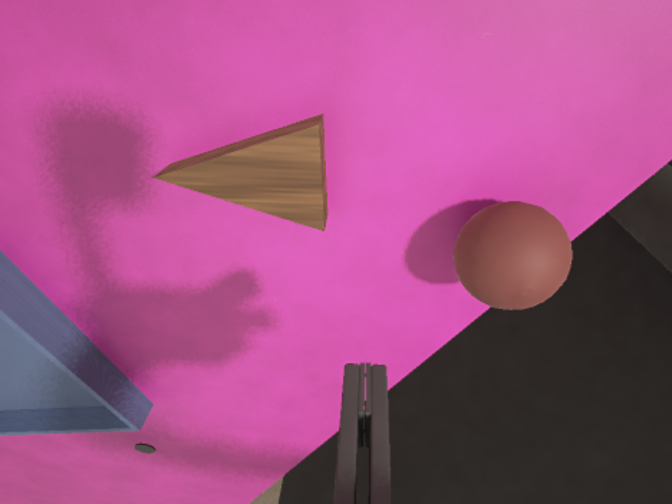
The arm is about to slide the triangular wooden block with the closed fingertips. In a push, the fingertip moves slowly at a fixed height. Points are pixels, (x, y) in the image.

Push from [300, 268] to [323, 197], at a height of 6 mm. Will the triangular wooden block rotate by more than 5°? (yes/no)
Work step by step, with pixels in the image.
In the image, it goes mostly up.
The center of mass is at [269, 174].
The push's line passes right of the center of mass.
Pushing up, right of the center of mass, turns it counterclockwise.
Answer: yes
